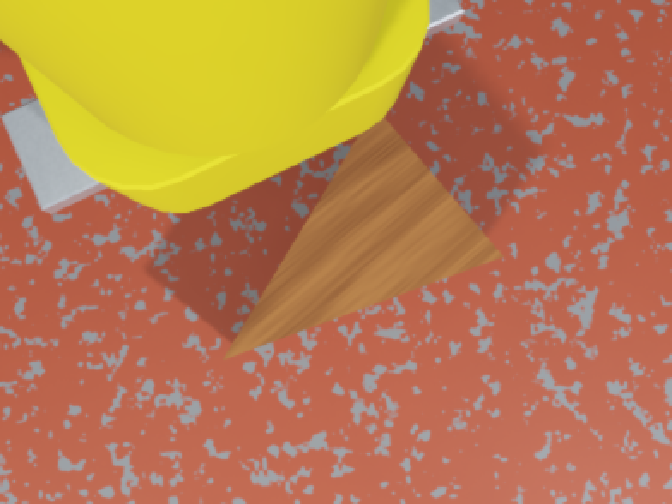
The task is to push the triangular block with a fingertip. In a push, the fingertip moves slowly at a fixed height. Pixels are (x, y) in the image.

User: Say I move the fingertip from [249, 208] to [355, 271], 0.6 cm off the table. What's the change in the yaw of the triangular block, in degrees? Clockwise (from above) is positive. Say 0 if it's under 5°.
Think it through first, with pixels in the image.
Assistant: In the image, it goes mostly right.
The center of mass is at [362, 244]. Projected to the push's height, it's at [358, 246].
The push's line passes below the center of mass.
Pushing right, below the center of mass, turns it counterclockwise.
Answer: -27
